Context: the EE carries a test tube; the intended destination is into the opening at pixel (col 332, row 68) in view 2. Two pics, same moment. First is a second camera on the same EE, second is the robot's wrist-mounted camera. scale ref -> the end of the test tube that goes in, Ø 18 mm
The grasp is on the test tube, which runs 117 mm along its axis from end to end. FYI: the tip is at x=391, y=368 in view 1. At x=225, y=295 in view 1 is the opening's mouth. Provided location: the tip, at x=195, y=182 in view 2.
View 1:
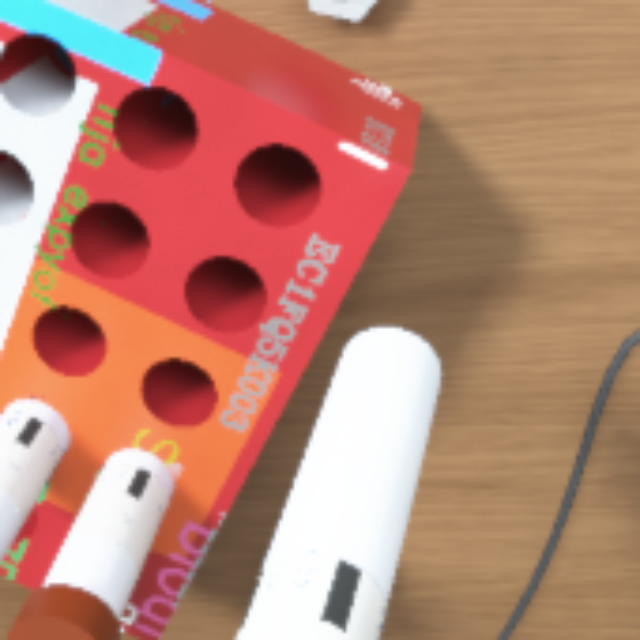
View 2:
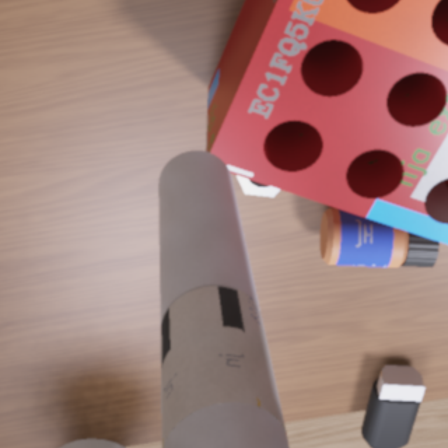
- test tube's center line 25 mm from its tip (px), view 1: x=365, y=454
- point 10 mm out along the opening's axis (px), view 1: x=216, y=314
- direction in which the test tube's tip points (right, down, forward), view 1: [0.25, -0.60, 0.76]
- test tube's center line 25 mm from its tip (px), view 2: x=201, y=233
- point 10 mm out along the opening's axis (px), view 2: x=336, y=83
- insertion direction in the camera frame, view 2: [-0.05, -0.47, 0.88]
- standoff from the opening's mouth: 44 mm
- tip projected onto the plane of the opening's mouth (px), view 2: x=200, y=100
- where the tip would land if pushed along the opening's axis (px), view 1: x=405, y=271

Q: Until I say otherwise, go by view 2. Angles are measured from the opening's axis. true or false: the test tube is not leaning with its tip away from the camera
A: false

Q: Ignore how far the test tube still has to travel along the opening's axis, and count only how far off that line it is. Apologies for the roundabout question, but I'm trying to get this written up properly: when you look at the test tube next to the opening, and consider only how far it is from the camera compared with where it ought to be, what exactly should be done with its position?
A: Move it closer to the camera

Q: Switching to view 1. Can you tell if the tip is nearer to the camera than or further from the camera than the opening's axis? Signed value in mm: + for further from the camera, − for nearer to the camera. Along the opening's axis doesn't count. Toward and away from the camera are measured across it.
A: -19

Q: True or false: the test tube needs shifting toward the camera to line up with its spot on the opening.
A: False
